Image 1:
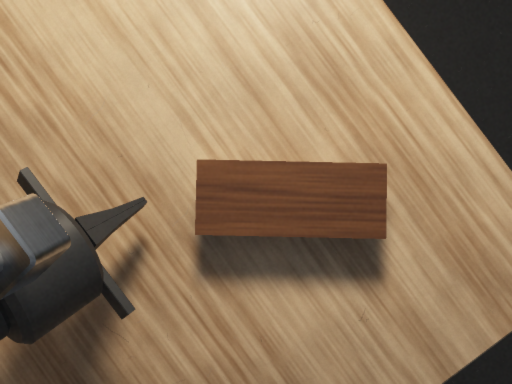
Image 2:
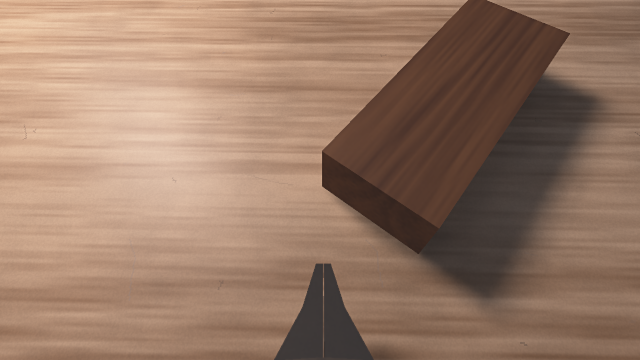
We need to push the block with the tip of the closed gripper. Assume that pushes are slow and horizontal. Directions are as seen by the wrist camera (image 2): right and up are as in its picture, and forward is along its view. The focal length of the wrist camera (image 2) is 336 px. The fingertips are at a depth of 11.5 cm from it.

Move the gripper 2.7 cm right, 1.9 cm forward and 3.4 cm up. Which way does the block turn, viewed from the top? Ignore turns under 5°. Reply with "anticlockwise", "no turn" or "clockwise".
no turn
